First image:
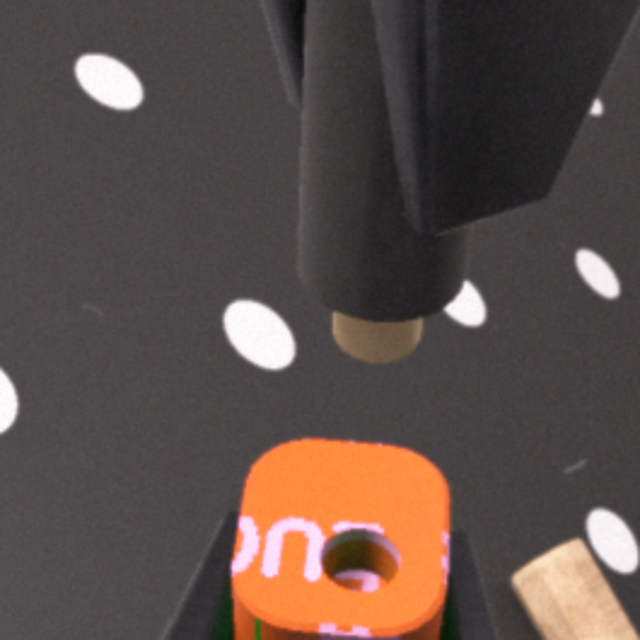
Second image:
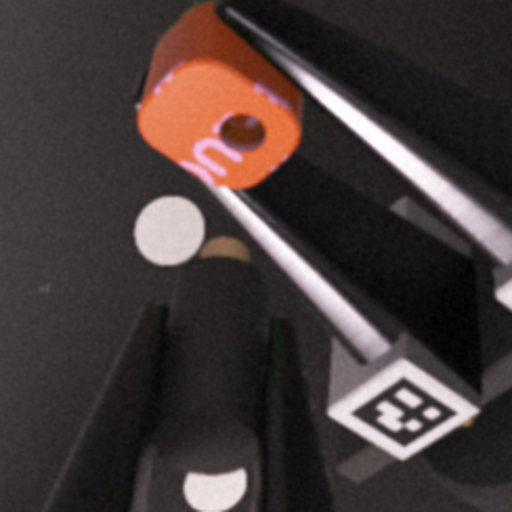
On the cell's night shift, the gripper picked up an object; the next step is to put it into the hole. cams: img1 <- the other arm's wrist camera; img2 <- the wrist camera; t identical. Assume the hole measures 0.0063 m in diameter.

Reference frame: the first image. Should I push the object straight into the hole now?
Yes. It's lined up and straight, so slide it straight in.
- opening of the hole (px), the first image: [360, 558]
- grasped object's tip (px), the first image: [376, 333]
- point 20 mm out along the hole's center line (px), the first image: [375, 372]
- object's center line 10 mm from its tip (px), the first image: [387, 211]
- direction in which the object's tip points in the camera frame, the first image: [-0.08, 0.64, 0.77]
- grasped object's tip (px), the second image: [225, 254]
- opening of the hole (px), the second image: [242, 133]
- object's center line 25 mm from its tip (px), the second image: [207, 426]
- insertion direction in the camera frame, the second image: [0.02, -0.70, 0.71]
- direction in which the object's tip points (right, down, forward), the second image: [0.01, -0.71, 0.71]
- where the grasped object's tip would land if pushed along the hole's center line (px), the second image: [241, 133]
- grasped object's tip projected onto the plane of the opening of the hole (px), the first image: [359, 556]
